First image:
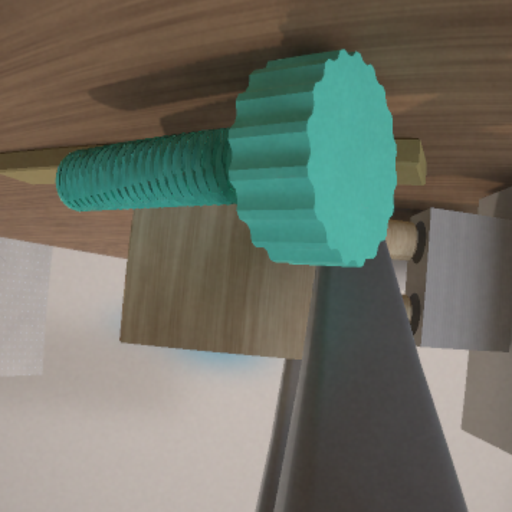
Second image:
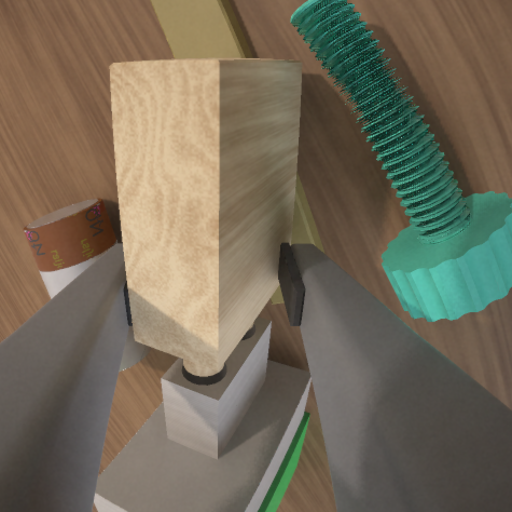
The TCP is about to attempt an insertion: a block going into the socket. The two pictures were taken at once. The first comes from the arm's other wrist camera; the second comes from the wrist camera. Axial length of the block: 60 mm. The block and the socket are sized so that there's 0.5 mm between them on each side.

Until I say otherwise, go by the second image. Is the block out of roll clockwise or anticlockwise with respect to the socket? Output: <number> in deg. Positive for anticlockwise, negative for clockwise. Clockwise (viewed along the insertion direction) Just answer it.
0
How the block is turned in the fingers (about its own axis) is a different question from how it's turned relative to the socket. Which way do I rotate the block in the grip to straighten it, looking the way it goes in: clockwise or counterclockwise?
counterclockwise
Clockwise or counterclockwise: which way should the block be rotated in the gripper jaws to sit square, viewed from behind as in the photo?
Counterclockwise
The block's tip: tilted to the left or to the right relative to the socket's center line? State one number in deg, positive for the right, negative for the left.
0
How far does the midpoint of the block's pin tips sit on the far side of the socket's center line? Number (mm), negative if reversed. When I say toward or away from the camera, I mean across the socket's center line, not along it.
-0.1
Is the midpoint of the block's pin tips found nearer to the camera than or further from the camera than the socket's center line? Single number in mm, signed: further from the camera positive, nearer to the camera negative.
-0.1
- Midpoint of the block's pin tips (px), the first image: [409, 277]
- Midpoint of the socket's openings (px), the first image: [415, 278]
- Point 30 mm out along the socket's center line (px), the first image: [281, 264]
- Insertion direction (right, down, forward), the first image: [0.98, 0.09, 0.18]
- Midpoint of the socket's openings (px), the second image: [221, 347]
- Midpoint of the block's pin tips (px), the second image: [220, 342]
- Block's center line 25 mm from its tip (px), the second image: [221, 242]
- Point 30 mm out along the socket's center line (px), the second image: [223, 226]
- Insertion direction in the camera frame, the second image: [-0.01, 0.89, 0.45]
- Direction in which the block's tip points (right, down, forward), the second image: [0.00, 0.90, 0.45]
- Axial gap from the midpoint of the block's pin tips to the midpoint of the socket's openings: 1.5 mm
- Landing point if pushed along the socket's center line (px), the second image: [220, 347]
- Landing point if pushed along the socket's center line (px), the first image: [415, 278]
